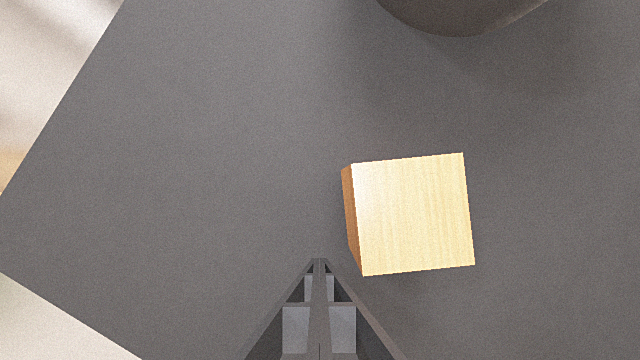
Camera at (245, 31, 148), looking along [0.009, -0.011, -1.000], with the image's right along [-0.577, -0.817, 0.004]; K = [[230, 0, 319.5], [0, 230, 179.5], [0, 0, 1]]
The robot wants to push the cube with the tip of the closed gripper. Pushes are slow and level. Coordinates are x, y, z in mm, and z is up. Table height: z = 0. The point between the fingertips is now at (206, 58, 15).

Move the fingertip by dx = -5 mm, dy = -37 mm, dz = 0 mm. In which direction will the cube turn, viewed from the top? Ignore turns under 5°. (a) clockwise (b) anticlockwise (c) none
b
